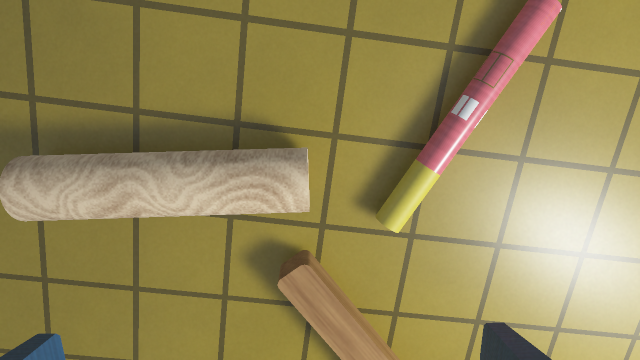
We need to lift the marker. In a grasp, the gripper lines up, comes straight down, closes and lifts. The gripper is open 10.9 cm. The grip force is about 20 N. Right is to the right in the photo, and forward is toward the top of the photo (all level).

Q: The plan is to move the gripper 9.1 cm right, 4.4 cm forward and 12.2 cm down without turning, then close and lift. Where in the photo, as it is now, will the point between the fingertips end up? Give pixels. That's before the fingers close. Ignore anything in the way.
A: (457, 122)

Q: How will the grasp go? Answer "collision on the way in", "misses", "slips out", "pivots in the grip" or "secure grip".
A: secure grip

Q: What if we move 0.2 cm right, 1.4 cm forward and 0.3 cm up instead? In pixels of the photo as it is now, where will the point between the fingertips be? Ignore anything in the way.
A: (281, 307)

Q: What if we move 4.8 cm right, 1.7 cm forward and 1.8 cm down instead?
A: (438, 253)
